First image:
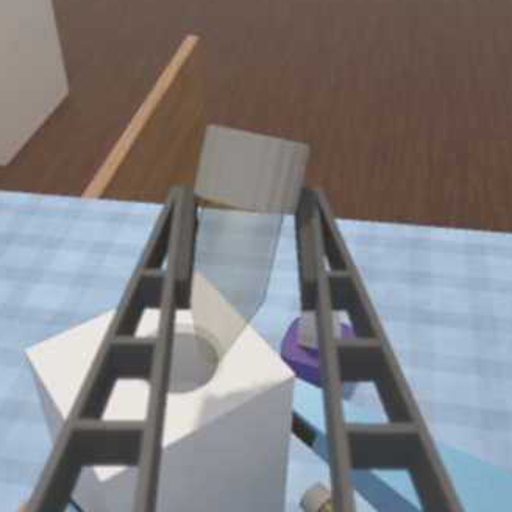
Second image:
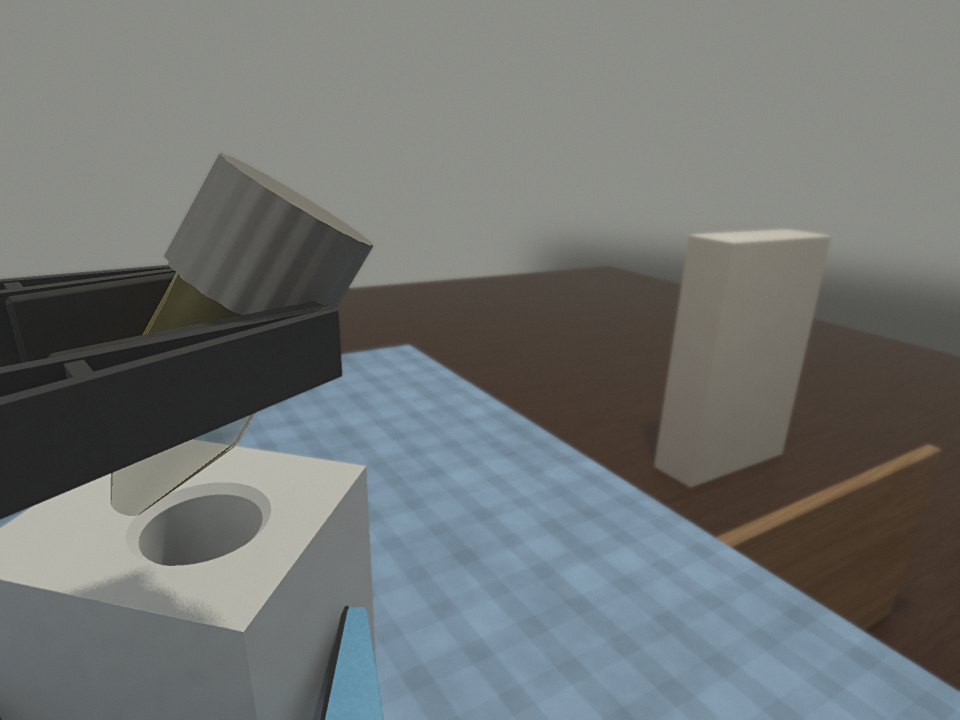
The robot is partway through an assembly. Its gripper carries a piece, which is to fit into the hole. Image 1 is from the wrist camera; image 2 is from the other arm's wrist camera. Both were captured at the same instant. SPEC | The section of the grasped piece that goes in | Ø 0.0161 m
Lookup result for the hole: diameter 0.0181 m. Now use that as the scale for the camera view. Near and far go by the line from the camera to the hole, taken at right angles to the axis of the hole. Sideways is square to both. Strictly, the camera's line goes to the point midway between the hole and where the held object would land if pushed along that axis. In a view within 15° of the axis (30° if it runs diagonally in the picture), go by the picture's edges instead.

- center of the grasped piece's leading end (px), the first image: (210, 359)
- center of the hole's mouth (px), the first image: (178, 357)
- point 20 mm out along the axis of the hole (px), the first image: (173, 293)
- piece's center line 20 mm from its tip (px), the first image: (231, 264)
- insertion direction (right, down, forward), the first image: [0.01, 0.76, 0.65]
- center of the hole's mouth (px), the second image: (201, 519)
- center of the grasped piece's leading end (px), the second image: (127, 506)
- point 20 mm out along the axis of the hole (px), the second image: (181, 406)
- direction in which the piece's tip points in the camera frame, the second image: [-0.53, 0.83, 0.14]
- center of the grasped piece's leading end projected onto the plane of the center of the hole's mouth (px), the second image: (143, 578)
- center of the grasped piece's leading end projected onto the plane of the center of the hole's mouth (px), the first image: (212, 396)
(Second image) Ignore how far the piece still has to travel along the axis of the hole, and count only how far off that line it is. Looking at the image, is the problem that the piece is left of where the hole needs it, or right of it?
It's left of it.
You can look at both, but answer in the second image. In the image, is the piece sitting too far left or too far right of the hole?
Left
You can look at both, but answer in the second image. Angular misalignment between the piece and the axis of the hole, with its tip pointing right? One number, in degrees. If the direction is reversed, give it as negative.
-33
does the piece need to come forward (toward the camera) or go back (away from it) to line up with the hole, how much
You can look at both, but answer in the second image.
back, 10 mm
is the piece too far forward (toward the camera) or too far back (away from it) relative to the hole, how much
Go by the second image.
too far forward, 10 mm
